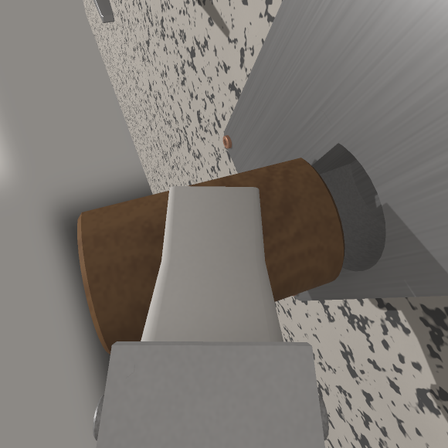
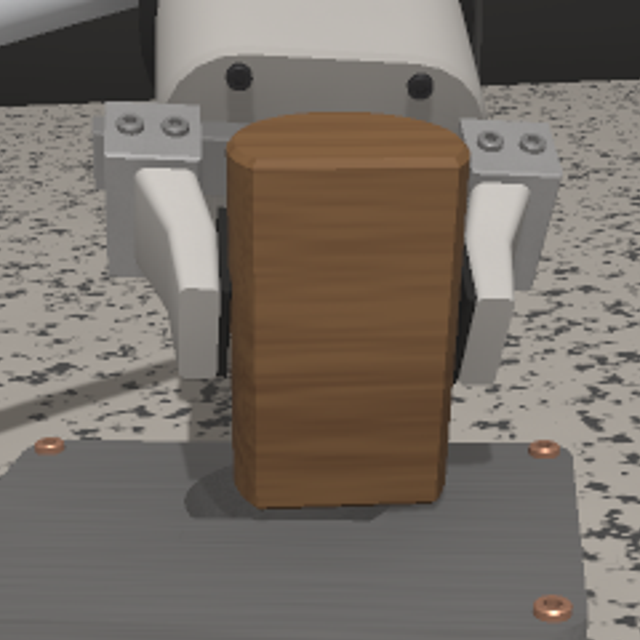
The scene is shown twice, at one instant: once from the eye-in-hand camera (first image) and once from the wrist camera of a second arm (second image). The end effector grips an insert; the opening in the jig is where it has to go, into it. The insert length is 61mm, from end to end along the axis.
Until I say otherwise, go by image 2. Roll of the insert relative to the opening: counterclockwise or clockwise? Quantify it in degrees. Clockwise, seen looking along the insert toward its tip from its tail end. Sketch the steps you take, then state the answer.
Across its tip, its midline runs from (240, 484) to (436, 477)
Matched to the opening, that would run from (241, 473) to (437, 487)
So it's rolled about 13° counterclockwise
So: 13 degrees counterclockwise

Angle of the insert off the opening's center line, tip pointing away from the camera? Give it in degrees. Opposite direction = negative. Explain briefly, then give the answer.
If it were straight, the insert would be seen about 67° from end-on
It's seen about 62° from end-on
Its tail end leans 67 - 62 = 5° closer to the camera, so its tip points farther from the camera
So: 5

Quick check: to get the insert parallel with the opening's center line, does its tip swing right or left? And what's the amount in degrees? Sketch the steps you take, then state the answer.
Tip at (339, 480)
50 mm back along its center line: (346, 211)
If it were straight, that would be at (328, 204)
The difference has a component of 16.7 px right
At about 6.01 px/mm, that's 16.7 / 6.01 = 2.8 mm
Its tail end leans asin(2.8 / 50) = 3° that way, so its tip points left
So: 3 degrees right

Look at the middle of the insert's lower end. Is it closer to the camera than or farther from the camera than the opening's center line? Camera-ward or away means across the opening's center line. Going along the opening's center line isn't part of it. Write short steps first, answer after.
Image 2: tip at (339, 480), opening at (290, 494)
Image 1: tip at (306, 216), opening at (327, 203)
Let g be the gap along the axis, d the offset away from image 2's camera, and s the offset to the right in image 2
s ≈ 9.3 mm
In image 2 it looks 2.1 mm out along the axis: 0.92 g + 0.39 d - 0.01 s = 2.1
In image 1 it looks 1.3 mm across the axis (down is positive): 0.98 d + 0.22 s = 1.3
Solving: g = 2.7 mm, d = -0.8 mm
So: closer
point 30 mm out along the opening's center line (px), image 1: (232, 240)
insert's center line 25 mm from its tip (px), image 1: (229, 239)
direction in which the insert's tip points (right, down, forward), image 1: [0.95, -0.23, 0.23]
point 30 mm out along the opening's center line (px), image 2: (281, 337)
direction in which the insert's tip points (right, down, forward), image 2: [-0.02, 0.82, 0.57]
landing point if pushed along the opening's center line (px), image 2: (339, 493)
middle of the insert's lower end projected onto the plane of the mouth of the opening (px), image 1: (313, 213)
